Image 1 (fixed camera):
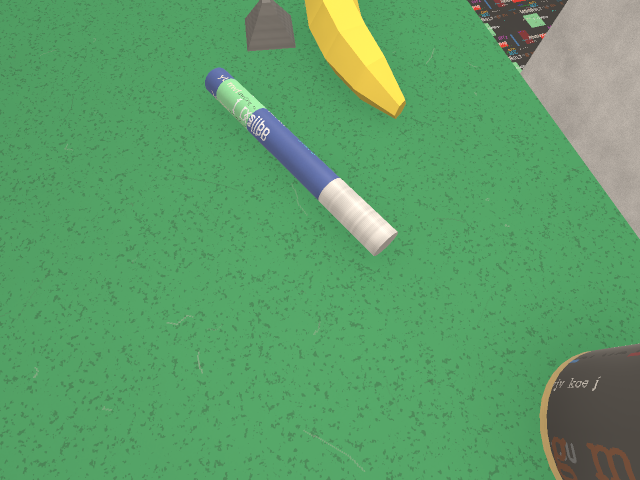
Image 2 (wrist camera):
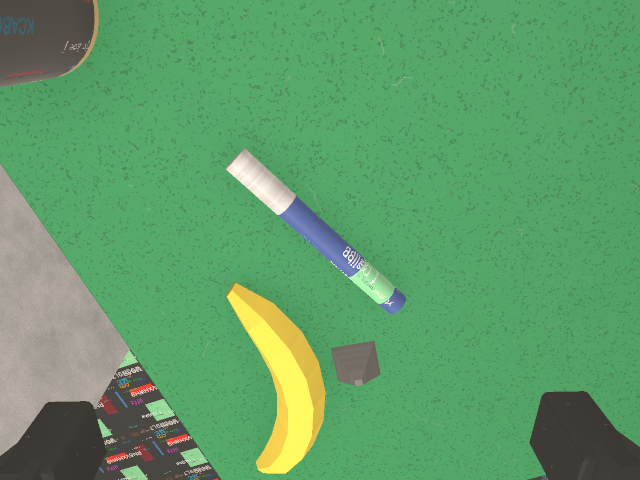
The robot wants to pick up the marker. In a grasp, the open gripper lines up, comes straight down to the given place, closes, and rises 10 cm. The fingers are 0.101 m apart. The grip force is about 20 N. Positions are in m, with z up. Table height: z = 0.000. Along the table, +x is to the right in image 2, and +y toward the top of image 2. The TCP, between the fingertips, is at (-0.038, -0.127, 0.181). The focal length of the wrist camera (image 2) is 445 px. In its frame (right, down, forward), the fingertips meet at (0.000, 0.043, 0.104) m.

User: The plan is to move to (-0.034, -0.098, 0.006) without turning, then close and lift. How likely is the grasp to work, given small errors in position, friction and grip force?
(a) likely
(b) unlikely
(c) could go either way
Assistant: b

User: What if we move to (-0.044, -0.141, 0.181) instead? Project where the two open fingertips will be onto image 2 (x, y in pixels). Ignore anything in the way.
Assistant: (86, 469) and (497, 460)

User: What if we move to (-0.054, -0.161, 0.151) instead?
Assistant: (112, 427) and (421, 421)

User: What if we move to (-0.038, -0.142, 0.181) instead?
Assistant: (113, 470) and (522, 461)
